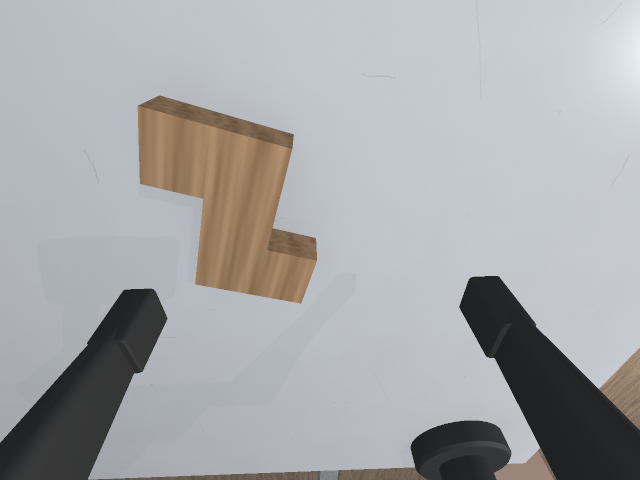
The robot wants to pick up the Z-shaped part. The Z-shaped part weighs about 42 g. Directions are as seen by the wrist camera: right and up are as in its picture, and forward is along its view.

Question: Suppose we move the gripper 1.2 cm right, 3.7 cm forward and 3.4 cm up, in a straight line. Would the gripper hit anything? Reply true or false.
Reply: true

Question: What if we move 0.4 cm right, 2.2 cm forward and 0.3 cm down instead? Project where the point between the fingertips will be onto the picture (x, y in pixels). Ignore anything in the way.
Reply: (325, 294)

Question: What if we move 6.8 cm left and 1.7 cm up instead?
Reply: (108, 245)
